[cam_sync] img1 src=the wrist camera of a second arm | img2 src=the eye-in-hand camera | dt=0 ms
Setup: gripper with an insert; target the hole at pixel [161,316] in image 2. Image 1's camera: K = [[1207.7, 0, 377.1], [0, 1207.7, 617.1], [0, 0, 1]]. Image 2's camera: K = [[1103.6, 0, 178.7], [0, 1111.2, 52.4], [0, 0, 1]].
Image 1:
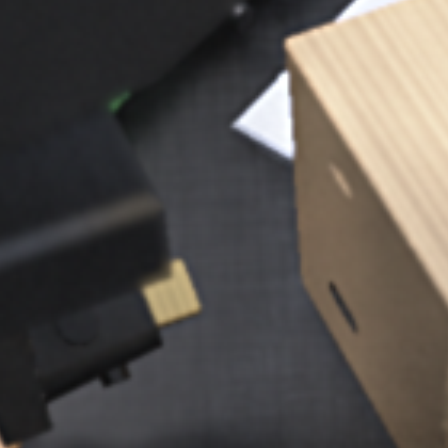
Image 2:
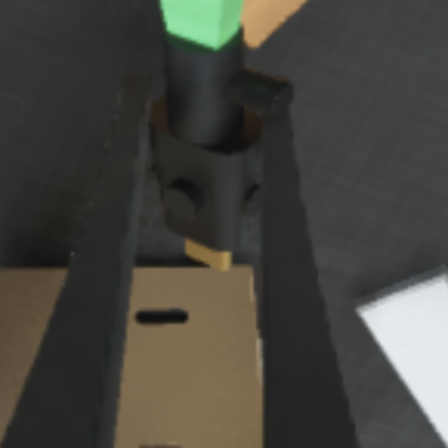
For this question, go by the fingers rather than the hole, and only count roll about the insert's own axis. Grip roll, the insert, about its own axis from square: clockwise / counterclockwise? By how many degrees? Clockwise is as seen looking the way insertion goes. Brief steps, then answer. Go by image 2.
Across its tip, its midline runs from [187, 248] to [229, 268]
Square in the fingers, that would run from [182, 257] to [233, 258]
So it's rolled about 31° clockwise
Final answer: Clockwise, 31°
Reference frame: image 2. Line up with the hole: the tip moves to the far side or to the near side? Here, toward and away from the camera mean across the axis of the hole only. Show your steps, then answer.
Image 2: tip at [208, 258], hole at [161, 316]
Image 1: tip at [190, 286], hole at [343, 307]
Let g be the gap along the axis, d the offset away from image 2's camera, and s the offset to the right in image 2
s ≈ 6.5 mm
In image 2 it looks 7.1 mm out along the axis: 0.69 g + 0.72 d - 0.02 s = 7.1
In image 1 it looks 16.0 mm out along the axis: 0.97 g + 0.21 d + 0.14 s = 16.0
Solving: g = 16.9 mm, d = -6.1 mm
Final answer: Far side
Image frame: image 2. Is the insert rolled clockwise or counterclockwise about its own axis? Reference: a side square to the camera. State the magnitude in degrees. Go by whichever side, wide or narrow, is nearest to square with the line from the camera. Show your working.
Across its tip, its midline runs from [187, 248] to [229, 268]
Square to the camera, that would run from [182, 258] to [233, 258]
So it's rolled about 34° clockwise
Final answer: Clockwise, 34°
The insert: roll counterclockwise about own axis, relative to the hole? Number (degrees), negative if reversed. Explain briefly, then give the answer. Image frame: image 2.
Across its tip, its midline runs from [187, 248] to [229, 268]
Matched to the hole, that would run from [182, 259] to [233, 257]
So it's rolled about 34° clockwise
Final answer: -34
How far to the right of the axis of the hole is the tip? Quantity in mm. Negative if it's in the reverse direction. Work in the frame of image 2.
6.5
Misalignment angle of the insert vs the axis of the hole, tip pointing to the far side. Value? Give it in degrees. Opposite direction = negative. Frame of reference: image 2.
3
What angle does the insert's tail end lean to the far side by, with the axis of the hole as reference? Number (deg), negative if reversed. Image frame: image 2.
-3
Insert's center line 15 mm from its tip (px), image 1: [71, 330]
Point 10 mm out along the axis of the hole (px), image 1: [269, 337]
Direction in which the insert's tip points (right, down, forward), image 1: [0.89, -0.40, 0.23]
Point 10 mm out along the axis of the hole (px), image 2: [159, 265]
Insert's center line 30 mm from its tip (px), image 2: [204, 73]
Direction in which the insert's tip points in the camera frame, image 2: [0.03, 0.81, 0.58]
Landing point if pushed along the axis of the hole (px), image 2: [208, 348]
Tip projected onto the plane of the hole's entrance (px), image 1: [319, 236]
